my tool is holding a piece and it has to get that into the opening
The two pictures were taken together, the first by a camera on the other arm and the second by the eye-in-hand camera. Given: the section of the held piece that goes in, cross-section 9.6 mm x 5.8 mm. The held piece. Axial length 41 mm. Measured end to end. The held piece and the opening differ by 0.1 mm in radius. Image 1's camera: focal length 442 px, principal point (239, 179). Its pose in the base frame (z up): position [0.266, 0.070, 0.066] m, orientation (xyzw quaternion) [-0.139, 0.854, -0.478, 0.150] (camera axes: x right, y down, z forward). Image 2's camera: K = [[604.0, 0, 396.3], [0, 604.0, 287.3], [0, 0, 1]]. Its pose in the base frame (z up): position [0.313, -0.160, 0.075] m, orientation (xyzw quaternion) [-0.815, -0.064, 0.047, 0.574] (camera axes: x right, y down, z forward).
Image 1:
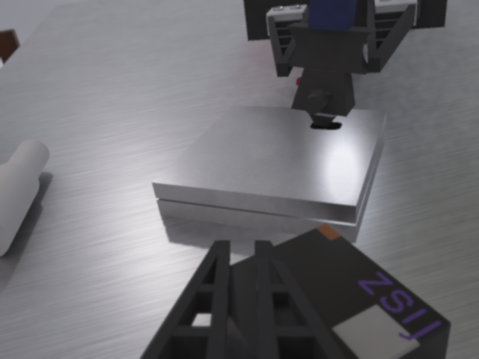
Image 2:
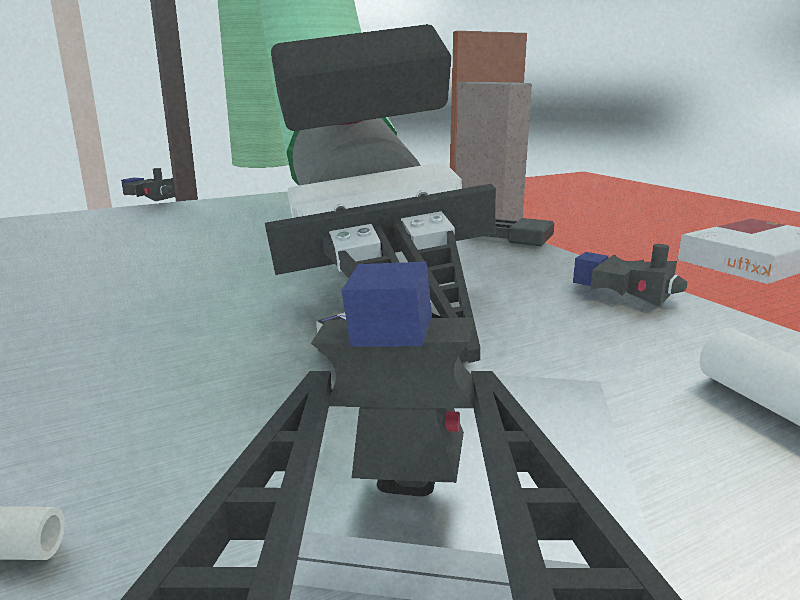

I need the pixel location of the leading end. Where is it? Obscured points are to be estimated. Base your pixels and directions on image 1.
(321, 124)
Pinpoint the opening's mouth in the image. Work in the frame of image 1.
(326, 125)
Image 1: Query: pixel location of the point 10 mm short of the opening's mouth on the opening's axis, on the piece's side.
(325, 97)
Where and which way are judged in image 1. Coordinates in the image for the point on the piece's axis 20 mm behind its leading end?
(327, 65)
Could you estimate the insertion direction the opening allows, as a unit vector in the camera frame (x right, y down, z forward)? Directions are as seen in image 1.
[0.12, 0.86, 0.50]
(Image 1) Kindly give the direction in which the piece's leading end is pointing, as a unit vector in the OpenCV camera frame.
[0.00, 0.88, 0.47]
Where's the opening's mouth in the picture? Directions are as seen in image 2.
(405, 482)
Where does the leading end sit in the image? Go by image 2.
(413, 481)
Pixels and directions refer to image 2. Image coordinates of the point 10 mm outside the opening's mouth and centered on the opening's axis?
(405, 436)
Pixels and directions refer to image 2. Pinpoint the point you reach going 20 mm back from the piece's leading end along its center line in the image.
(400, 390)
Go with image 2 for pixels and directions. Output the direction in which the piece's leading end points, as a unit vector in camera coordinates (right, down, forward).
[0.12, 0.91, 0.40]
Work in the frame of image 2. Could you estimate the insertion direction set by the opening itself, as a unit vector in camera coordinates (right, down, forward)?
[0.00, 0.94, 0.34]
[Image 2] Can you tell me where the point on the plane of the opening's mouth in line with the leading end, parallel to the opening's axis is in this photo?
(413, 483)
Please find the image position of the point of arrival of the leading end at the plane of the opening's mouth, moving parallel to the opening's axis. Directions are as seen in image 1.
(321, 125)
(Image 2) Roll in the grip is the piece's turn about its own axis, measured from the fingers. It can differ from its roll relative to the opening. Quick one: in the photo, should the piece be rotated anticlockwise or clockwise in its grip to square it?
It should be rotated anticlockwise in its grip.
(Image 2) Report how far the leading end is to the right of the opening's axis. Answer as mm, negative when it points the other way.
1.4
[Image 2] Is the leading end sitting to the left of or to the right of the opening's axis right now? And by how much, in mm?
Right, 1.4 mm
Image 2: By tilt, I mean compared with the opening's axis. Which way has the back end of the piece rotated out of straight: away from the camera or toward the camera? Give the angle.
Toward the camera, 4.0°
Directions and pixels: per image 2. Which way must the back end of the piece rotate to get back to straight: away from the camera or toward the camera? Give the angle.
Away from the camera, 4.0°
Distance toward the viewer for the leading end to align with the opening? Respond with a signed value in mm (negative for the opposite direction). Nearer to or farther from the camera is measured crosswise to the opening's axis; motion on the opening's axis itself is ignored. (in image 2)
-0.2
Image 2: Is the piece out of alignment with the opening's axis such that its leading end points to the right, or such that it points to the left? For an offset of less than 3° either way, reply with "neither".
Right
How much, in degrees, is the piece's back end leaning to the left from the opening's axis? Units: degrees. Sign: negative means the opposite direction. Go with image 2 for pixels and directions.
6.5
